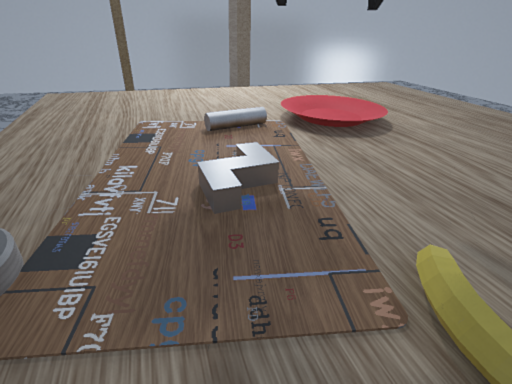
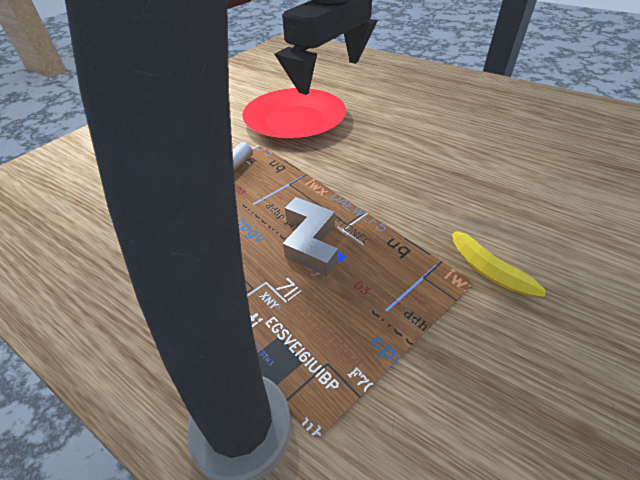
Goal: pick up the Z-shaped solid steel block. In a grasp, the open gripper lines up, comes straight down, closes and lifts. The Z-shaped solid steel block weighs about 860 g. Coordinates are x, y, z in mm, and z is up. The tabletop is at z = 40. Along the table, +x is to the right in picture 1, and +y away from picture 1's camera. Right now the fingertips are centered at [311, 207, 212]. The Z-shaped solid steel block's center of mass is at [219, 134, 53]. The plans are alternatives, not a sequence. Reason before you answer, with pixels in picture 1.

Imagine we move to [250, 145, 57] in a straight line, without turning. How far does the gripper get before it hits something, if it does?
Path of the gripper's tip: [329, 8] to [267, 166]
Height above the table: 172 mm to 17 mm
After 169 mm, a finger hits the Z-shaped solid steel block at [223, 161].
Answer: About 169 mm

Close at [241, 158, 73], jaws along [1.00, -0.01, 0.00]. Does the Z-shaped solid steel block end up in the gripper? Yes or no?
Open fingertips: [214, 147] and [303, 149]
Their height above the table: 33 mm
Way in: clear.
Between the pads: nothing. They close 7 mm short of it.
Answer: No

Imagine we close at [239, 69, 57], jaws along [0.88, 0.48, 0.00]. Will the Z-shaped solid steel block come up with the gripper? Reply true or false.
Open fingertips: [203, 214] and [303, 189]
Their height above the table: 17 mm
Way in: clear.
Between the pads: nothing. They close 13 mm to the side of it.
Answer: false

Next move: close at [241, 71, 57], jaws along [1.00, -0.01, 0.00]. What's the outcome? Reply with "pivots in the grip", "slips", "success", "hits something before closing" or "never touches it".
Open fingertips: [203, 198] and [316, 201]
Their height above the table: 17 mm
Way in: clear.
The fingers overlap it by 9 mm from their tips.
They meet a corner or a slope.
That's too steep for friction to hold.
Answer: slips

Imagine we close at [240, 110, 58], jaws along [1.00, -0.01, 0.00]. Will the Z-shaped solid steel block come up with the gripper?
Open fingertips: [208, 177] and [308, 180]
Their height above the table: 18 mm
Way in: a finger hits the Z-shaped solid steel block at [206, 172].
Answer: No
